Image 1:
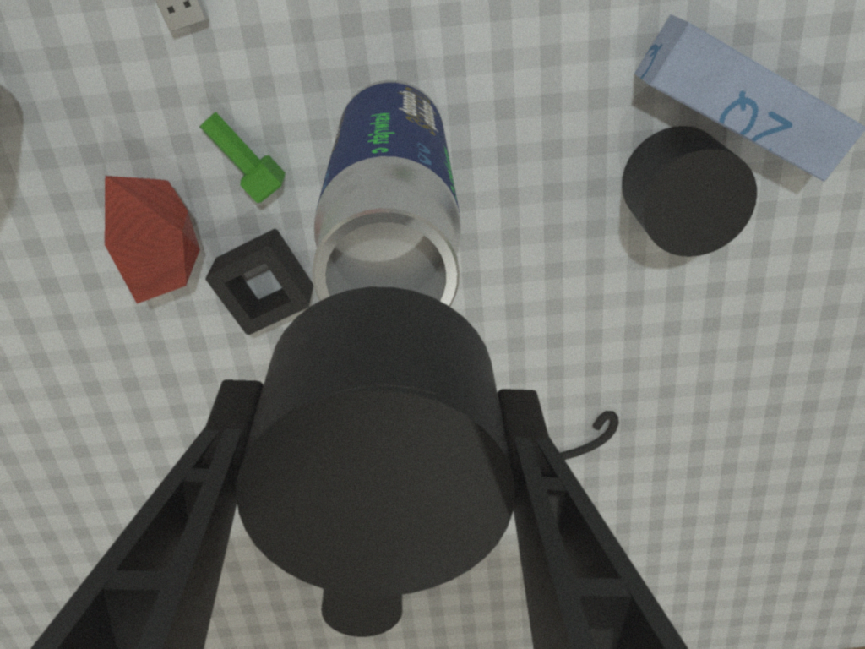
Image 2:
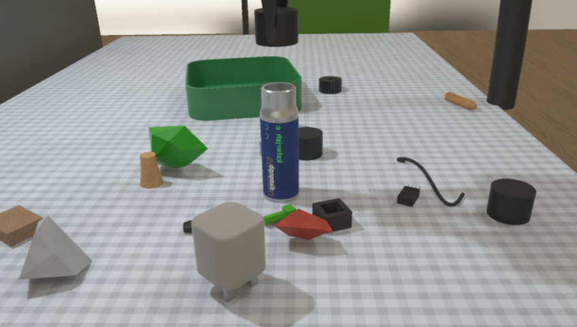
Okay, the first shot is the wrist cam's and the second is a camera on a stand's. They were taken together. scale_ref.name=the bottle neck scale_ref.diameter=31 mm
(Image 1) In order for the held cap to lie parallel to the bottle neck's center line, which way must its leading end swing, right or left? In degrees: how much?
0°

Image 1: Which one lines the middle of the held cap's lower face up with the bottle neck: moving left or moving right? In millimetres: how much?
0.0 mm
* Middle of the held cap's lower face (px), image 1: (381, 384)
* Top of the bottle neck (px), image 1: (386, 278)
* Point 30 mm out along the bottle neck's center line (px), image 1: (383, 356)
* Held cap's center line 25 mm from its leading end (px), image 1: (377, 492)
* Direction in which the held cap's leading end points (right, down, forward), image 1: [-0.03, -0.51, 0.86]
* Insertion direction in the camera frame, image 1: [-0.04, -0.51, 0.86]
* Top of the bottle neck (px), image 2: (278, 86)
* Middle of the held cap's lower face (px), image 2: (276, 42)
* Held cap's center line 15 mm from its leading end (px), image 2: (276, 24)
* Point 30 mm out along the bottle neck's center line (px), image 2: (277, 53)
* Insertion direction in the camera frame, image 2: [0.02, 0.91, 0.42]
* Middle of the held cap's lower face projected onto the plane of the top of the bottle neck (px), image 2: (278, 86)
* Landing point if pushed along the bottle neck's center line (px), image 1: (386, 277)
